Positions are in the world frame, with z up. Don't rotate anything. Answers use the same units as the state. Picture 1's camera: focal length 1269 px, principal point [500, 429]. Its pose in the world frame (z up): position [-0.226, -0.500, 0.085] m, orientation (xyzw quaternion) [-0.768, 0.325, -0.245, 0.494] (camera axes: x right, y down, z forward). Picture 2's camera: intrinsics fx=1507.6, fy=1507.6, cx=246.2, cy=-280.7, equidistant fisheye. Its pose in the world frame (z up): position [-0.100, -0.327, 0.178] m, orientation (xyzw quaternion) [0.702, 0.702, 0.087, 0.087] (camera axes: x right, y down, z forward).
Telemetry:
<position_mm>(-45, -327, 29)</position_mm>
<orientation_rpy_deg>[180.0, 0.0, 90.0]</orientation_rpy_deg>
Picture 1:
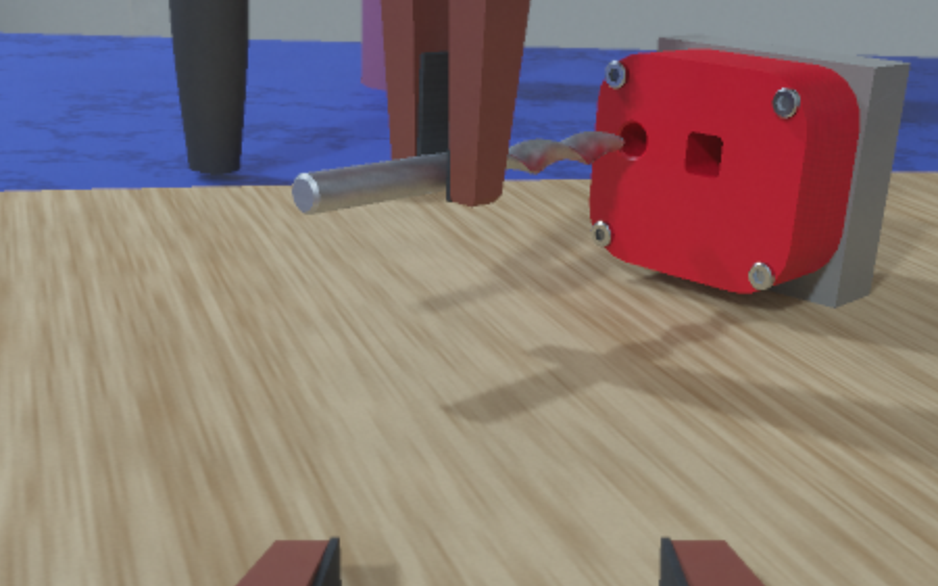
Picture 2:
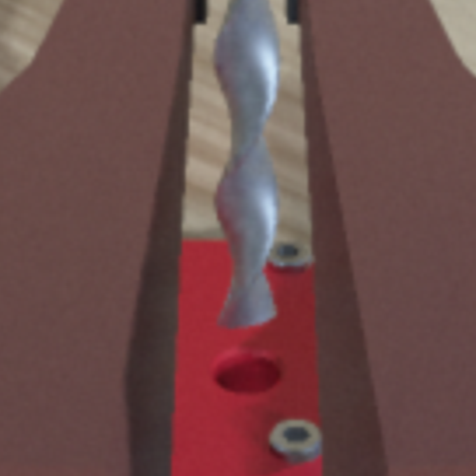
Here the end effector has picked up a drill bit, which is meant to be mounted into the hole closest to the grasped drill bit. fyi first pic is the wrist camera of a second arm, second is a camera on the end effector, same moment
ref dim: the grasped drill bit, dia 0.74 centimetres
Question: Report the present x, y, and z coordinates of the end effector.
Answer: (-45, -327, 29)
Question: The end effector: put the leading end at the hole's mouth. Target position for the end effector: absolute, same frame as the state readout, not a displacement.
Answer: (-37, -327, 29)
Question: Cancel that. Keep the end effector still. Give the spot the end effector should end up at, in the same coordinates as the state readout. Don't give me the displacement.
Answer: (-45, -327, 29)
